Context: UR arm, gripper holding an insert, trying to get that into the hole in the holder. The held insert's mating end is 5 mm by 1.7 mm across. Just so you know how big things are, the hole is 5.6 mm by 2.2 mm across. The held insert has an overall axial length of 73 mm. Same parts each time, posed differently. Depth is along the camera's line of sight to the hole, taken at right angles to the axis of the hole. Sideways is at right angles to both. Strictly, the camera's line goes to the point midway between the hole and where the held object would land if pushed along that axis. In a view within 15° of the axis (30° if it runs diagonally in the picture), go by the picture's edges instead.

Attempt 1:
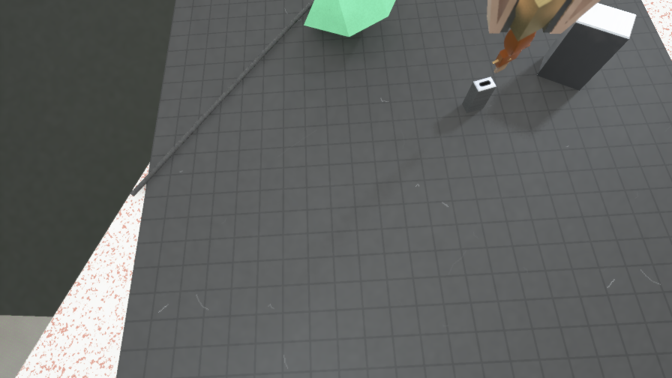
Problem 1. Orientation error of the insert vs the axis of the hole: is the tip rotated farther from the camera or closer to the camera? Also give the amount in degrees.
25.7° farther
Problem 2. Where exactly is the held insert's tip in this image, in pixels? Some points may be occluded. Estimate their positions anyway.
(499, 69)
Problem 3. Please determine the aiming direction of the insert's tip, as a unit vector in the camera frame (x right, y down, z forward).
[0.26, -0.02, 0.96]

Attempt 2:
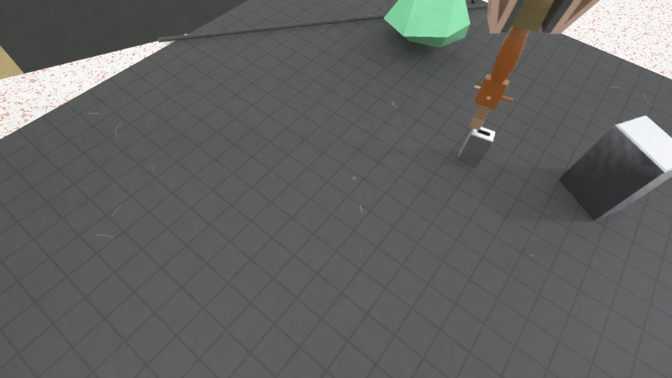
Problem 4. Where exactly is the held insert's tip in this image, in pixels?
(474, 127)
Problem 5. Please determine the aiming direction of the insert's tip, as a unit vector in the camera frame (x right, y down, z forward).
[0.00, 0.56, 0.83]

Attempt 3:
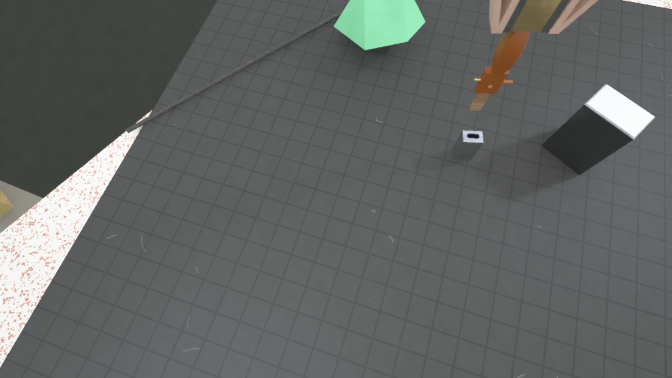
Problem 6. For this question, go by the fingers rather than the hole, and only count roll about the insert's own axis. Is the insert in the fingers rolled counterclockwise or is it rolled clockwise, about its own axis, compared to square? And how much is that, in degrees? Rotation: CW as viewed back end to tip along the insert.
0.0°
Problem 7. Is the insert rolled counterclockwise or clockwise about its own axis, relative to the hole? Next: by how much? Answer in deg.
1.4° counterclockwise
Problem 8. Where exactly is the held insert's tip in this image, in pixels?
(474, 109)
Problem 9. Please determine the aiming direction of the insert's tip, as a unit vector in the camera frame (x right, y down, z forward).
[0.04, 0.36, 0.93]

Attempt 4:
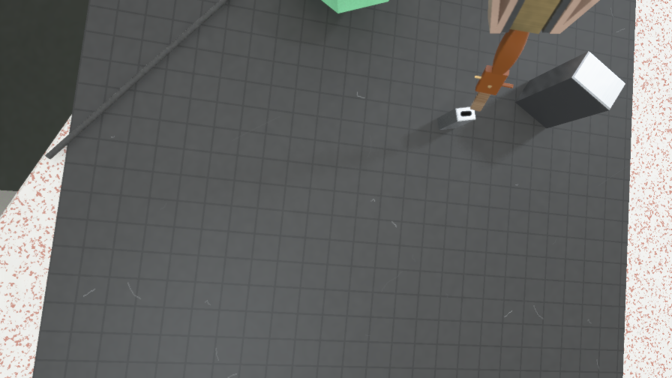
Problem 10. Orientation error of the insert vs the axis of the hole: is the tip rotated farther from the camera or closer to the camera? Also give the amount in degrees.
2.8° farther
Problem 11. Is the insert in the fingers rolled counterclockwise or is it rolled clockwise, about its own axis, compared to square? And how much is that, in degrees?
13.1° clockwise
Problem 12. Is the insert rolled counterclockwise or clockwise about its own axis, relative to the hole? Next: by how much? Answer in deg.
25.4° clockwise
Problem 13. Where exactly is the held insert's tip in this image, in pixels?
(475, 109)
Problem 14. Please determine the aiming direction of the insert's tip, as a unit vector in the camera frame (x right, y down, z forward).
[0.04, 0.36, 0.93]

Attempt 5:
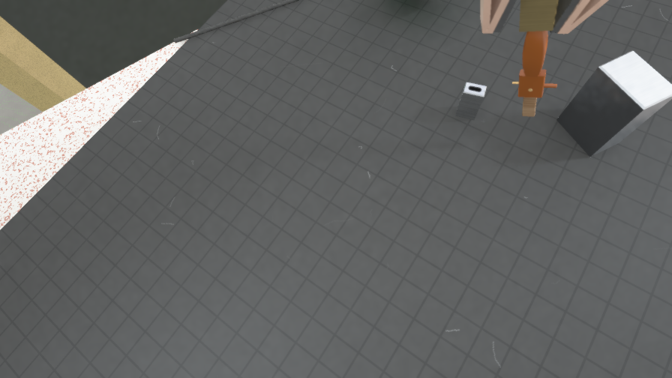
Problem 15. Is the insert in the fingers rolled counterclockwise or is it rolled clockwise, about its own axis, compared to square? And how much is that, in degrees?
19.0° clockwise
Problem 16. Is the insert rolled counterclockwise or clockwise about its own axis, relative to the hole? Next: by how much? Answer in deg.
0.1° clockwise
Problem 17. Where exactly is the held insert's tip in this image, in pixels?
(528, 115)
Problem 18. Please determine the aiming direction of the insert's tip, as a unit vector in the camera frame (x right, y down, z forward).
[0.38, 0.44, 0.81]

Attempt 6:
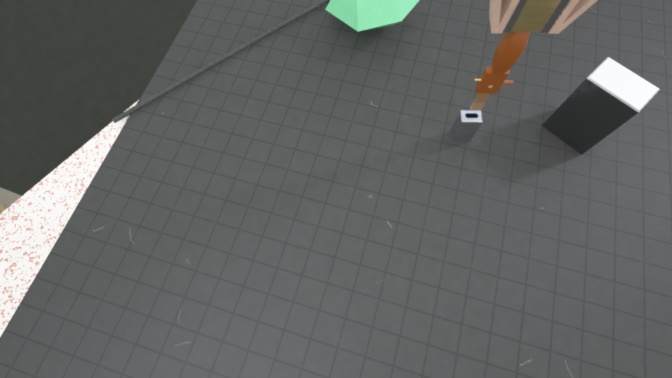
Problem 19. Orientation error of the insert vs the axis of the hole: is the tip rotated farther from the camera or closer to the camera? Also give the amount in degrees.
0.0°
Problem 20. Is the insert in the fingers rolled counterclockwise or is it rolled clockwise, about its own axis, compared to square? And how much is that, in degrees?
0.0°
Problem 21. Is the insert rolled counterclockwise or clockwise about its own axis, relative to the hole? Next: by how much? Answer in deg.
0.0°
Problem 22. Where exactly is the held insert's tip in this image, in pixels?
(475, 109)
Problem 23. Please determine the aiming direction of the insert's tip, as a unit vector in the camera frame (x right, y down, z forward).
[0.04, 0.36, 0.93]

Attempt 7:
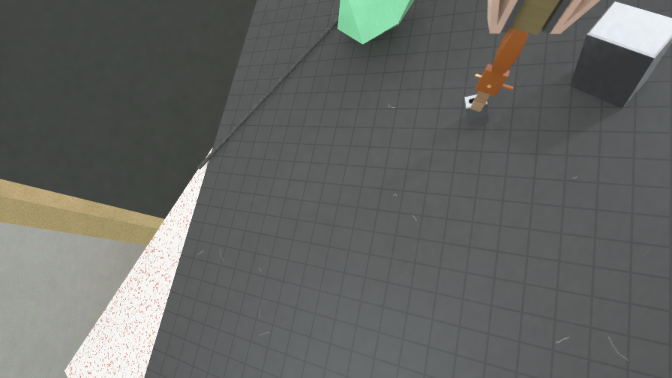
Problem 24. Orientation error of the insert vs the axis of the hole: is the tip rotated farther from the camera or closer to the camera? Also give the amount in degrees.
4.1° closer
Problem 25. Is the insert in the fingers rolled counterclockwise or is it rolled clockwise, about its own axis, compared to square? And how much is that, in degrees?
20.6° clockwise
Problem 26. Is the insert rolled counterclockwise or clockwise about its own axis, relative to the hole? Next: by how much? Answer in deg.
23.4° clockwise
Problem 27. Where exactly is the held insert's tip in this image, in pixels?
(475, 109)
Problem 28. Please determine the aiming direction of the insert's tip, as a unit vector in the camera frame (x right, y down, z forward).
[0.04, 0.36, 0.93]

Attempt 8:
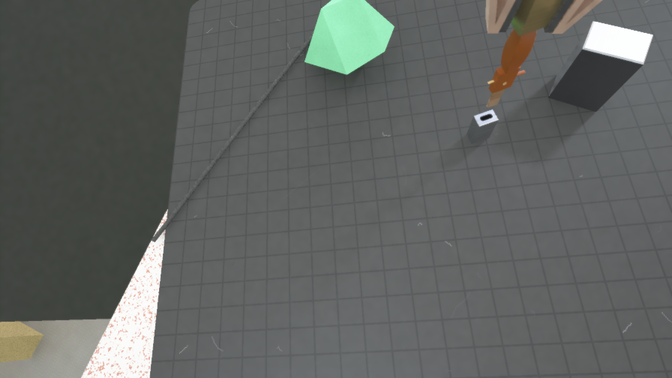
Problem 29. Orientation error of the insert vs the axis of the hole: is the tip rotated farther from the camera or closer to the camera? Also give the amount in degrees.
0.1° farther
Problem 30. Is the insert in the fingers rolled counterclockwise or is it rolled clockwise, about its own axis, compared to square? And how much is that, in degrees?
19.9° counterclockwise
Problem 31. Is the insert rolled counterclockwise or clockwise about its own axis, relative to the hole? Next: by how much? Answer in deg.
0.0°
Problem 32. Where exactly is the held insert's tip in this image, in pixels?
(491, 104)
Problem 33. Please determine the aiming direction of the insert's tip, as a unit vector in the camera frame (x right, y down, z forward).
[0.17, 0.32, 0.93]
